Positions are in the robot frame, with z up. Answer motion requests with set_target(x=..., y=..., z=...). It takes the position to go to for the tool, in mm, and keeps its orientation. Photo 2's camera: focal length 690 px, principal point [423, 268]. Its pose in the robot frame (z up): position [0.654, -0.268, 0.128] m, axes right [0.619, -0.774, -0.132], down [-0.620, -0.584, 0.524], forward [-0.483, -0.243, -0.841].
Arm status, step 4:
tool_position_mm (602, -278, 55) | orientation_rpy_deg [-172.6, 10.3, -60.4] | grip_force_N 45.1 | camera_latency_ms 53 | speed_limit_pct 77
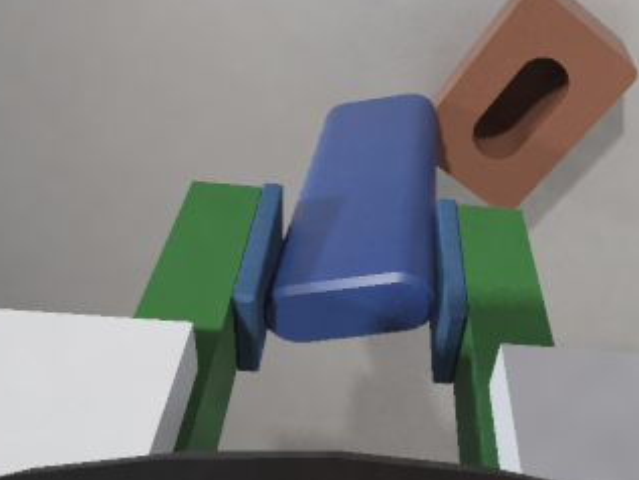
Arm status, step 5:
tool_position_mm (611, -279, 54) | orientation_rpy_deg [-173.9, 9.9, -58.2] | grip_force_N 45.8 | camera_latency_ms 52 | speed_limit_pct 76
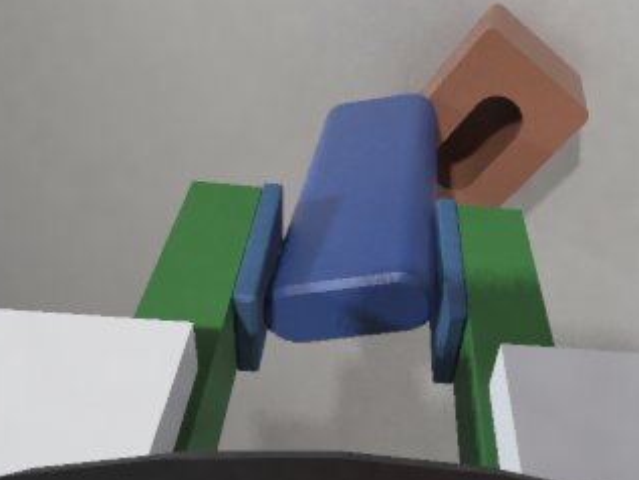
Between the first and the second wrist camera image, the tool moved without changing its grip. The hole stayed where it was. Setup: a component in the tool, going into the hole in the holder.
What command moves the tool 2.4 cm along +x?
set_target(x=635, y=-279, z=54)
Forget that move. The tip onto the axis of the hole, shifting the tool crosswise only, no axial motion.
set_target(x=618, y=-294, z=54)
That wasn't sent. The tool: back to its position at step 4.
set_target(x=602, y=-278, z=55)
